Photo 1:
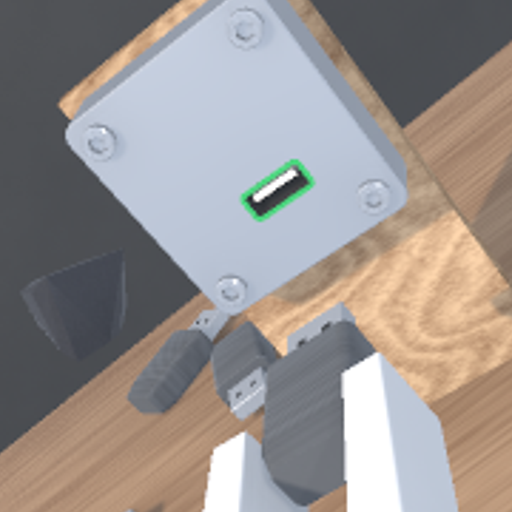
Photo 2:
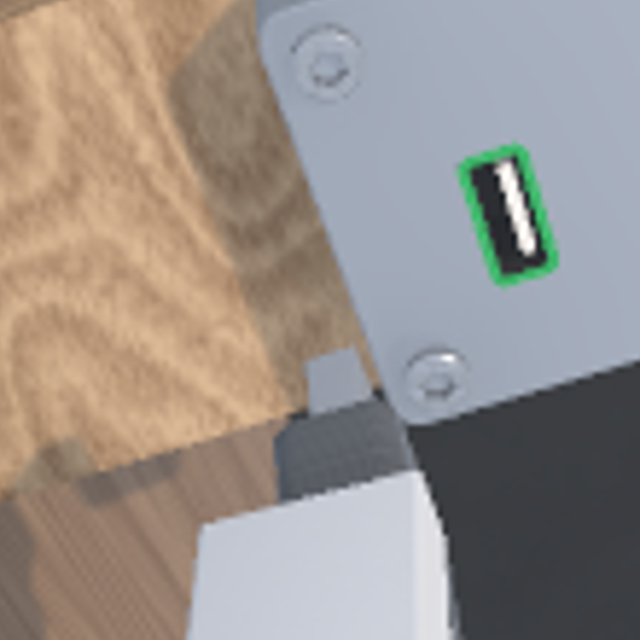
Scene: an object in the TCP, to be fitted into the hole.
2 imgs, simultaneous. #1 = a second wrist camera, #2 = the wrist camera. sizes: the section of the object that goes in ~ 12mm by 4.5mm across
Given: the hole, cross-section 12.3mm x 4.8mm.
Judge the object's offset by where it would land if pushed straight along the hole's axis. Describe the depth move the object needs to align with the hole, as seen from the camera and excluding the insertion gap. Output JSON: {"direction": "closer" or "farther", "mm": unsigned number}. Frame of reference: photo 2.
{"direction": "closer", "mm": 1.3}

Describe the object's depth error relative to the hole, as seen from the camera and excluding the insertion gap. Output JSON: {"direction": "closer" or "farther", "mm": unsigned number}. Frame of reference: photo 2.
{"direction": "farther", "mm": 1.3}

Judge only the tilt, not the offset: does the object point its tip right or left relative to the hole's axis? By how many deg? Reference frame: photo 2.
left, 0.1°

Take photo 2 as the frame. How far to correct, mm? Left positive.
-17.0 mm

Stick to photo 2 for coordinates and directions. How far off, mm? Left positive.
17.0 mm

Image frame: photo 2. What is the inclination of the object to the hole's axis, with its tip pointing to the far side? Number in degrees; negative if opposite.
-3.0
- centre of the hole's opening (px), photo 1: (277, 191)
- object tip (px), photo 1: (321, 327)
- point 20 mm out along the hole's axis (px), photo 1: (269, 240)
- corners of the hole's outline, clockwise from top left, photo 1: (244, 199), (295, 163), (310, 182), (259, 217)
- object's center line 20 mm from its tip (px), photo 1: (322, 389)
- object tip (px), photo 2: (350, 406)
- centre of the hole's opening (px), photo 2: (509, 216)
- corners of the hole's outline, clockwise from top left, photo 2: (467, 168), (516, 152), (549, 263), (502, 278)
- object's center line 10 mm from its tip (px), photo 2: (359, 476)
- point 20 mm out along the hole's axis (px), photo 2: (535, 325)
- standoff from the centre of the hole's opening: 2.53 cm
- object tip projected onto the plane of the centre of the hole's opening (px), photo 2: (335, 262)
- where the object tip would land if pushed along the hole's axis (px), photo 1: (326, 258)

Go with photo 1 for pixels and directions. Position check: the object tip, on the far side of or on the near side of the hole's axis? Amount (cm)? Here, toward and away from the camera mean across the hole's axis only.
far side, 1.30 cm
